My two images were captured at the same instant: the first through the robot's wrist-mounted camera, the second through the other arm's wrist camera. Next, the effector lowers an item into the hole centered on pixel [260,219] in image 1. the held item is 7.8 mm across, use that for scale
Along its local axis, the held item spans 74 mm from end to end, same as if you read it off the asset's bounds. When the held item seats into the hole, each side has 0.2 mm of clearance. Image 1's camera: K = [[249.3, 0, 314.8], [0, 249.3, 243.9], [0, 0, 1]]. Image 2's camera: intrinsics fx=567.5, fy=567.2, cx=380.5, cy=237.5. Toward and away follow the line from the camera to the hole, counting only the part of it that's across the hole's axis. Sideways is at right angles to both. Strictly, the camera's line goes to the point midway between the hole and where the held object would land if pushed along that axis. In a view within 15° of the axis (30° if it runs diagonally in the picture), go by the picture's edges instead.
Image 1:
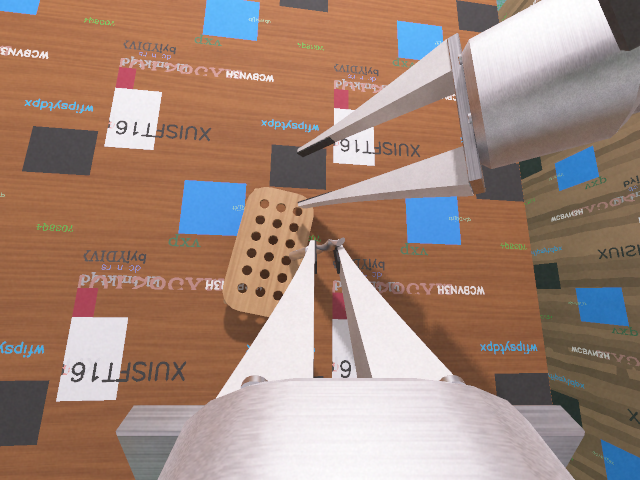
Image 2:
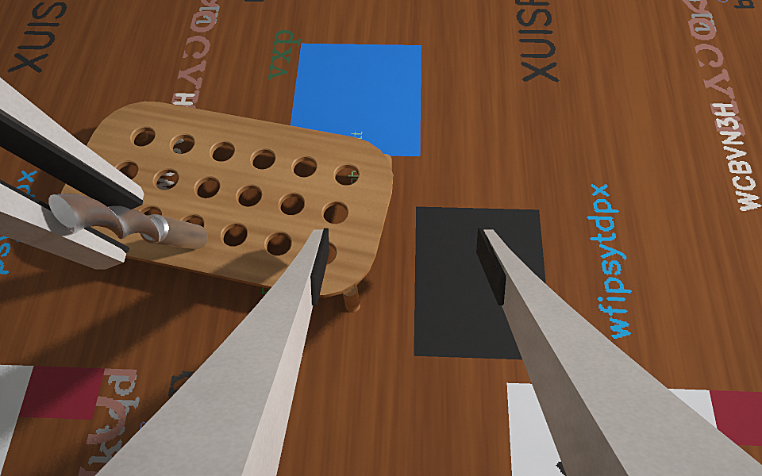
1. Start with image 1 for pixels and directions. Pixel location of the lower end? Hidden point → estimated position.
[292, 256]

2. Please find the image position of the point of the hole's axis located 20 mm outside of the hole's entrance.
[257, 213]

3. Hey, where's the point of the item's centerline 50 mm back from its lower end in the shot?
[321, 247]

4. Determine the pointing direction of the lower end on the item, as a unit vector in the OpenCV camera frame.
[-0.47, 0.16, 0.87]

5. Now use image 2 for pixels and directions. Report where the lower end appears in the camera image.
[196, 237]

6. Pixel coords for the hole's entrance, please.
[304, 166]

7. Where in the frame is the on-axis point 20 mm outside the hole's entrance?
[295, 132]

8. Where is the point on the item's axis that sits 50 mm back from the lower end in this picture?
[122, 222]

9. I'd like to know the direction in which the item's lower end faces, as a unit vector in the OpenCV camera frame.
[0.03, 0.07, 1.00]

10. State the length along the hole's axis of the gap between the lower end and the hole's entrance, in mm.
2.8 mm

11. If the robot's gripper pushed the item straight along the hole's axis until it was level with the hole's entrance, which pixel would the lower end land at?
[199, 241]

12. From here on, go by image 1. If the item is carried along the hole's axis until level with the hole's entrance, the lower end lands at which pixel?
[292, 256]

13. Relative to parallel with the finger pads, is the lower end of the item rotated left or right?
left

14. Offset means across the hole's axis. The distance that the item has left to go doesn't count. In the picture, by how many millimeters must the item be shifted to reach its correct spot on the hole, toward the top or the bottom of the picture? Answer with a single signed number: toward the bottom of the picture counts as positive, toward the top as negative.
-32.1 mm

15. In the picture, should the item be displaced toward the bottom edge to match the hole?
No

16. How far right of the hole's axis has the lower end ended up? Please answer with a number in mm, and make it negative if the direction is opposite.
29.1
